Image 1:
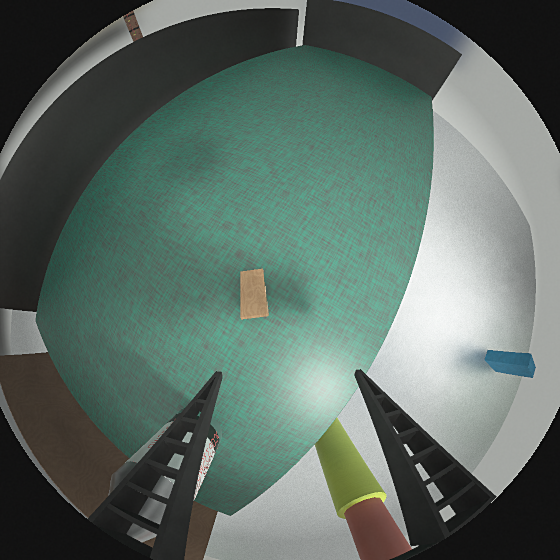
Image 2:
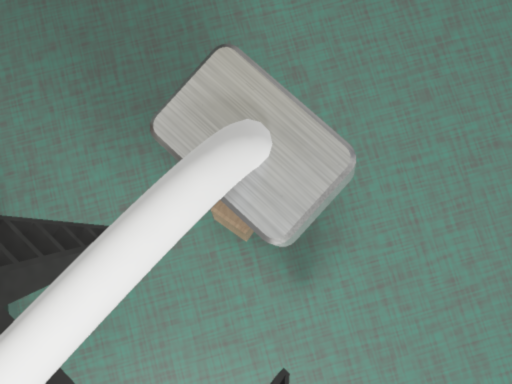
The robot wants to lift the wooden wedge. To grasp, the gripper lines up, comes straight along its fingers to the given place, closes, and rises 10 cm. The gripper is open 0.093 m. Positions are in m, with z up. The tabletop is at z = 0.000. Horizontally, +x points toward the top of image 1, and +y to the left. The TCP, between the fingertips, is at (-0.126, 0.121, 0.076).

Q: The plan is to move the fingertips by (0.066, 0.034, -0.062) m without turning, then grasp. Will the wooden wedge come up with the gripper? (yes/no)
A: yes

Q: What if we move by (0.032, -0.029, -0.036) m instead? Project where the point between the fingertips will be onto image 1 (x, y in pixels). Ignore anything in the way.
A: (320, 326)

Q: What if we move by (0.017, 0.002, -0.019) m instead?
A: (286, 348)
